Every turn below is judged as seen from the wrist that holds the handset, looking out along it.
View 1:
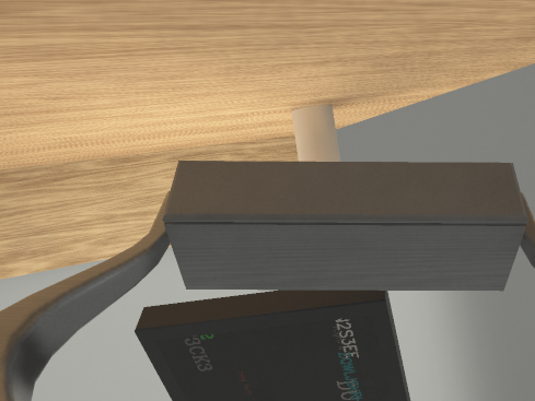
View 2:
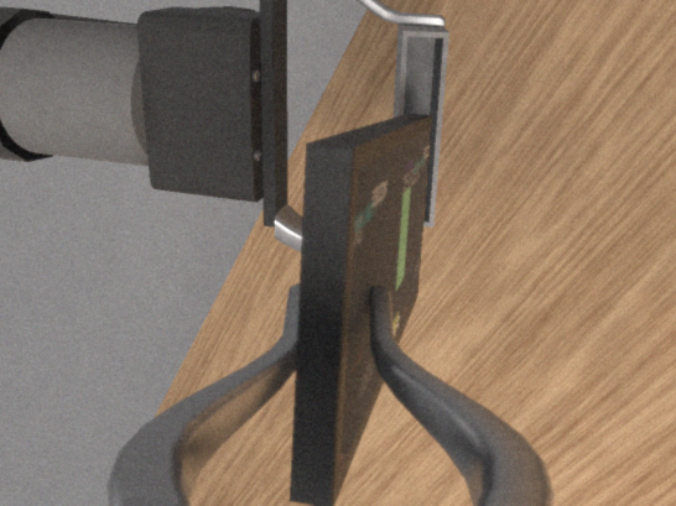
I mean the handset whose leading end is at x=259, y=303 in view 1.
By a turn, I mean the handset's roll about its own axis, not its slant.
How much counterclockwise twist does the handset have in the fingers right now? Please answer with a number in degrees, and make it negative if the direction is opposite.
-1
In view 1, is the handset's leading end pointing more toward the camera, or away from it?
Toward
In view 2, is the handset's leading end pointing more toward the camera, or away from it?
Away
